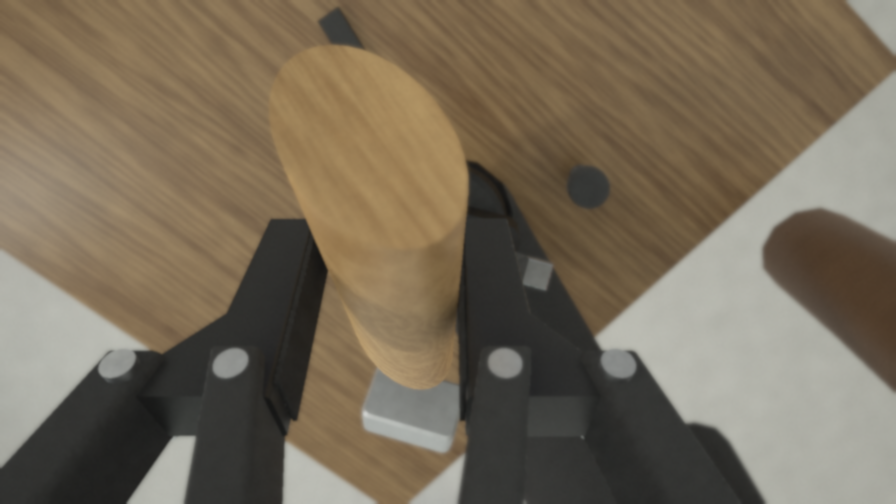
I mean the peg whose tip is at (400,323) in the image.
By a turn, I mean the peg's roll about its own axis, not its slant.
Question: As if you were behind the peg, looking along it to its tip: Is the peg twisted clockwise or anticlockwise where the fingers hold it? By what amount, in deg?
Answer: 32° anticlockwise
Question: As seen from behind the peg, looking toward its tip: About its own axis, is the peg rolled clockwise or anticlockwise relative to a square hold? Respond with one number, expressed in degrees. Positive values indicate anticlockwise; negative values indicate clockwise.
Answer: 32
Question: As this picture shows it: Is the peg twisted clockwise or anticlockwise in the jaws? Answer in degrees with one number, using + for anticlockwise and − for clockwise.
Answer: 32
